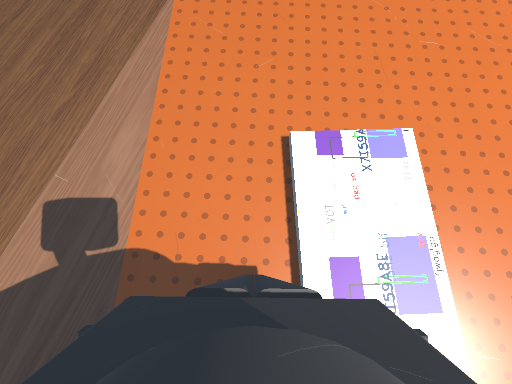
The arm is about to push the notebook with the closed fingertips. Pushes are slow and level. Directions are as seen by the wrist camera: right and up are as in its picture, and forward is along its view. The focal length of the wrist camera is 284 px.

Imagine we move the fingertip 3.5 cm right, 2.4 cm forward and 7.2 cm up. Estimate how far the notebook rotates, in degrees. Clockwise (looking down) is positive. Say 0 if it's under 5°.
12

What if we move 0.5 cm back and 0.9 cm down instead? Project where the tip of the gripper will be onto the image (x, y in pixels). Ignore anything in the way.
(254, 307)

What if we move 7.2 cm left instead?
(130, 288)
